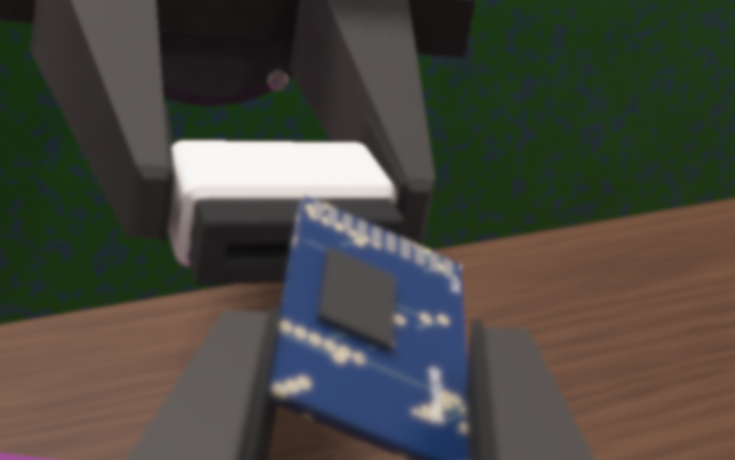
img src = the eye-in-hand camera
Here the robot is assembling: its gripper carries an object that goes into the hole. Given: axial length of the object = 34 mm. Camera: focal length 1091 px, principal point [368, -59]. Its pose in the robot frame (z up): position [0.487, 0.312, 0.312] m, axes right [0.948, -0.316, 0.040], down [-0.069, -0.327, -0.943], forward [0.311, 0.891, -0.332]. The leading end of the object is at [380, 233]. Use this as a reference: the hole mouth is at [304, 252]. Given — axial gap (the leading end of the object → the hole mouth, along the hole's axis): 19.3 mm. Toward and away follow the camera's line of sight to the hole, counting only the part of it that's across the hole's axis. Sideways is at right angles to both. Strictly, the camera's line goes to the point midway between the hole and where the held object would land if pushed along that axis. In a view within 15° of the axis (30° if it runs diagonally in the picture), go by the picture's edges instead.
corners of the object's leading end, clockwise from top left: [304, 193], [461, 263], [455, 273], [299, 203]
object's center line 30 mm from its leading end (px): [371, 406]
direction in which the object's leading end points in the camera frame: [0.04, -0.32, 0.95]
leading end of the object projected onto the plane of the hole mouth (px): [336, 165]

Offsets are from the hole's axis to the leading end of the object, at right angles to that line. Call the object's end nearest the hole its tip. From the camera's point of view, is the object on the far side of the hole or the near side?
The near side

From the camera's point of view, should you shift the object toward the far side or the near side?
The far side

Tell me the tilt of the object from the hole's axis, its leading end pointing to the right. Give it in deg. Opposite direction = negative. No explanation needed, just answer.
20

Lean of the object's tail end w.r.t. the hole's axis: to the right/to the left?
left

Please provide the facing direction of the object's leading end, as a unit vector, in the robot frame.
[0.36, 0.93, -0.01]

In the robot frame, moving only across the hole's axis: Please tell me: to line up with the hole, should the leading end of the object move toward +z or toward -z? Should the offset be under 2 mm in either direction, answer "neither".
-z

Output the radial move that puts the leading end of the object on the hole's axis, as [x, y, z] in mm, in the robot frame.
[-4.7, -0.9, -13.1]

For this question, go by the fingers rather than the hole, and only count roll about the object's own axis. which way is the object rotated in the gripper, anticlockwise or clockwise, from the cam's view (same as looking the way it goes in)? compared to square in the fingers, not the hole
clockwise

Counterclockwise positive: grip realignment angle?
+24°

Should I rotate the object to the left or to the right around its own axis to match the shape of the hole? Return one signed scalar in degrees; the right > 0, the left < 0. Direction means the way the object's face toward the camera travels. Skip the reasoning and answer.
-16

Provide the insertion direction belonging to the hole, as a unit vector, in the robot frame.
[0.00, 1.00, -0.07]

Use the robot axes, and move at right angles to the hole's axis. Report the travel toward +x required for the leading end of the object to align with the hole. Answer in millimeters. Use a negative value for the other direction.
-4.7
